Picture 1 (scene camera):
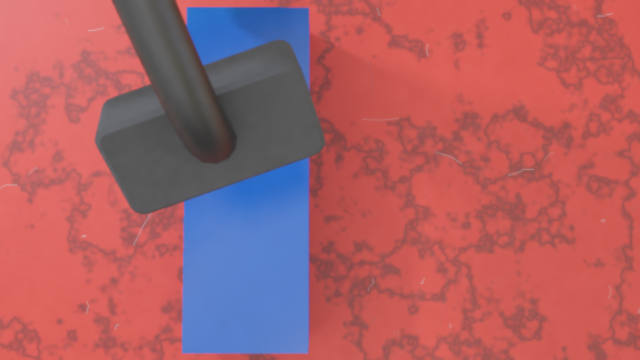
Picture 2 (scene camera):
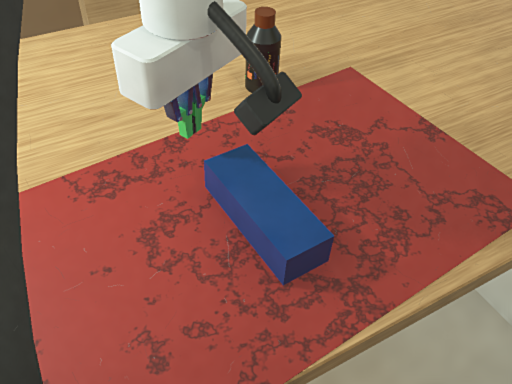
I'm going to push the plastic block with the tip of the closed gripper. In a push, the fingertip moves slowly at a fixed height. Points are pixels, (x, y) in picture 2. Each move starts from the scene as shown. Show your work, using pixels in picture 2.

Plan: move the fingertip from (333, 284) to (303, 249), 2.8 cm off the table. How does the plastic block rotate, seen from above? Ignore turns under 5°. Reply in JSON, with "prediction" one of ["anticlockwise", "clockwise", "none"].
Center of mass: (263, 209)
The line of the push goes through the center of mass.
That leaves almost no lever to turn it.
Answer: {"prediction": "none"}

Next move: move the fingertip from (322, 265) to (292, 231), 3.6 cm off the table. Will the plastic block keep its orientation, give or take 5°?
Center of mass: (263, 209)
The line of the push goes through the center of mass.
That leaves almost no lever to turn it.
Answer: Yes.
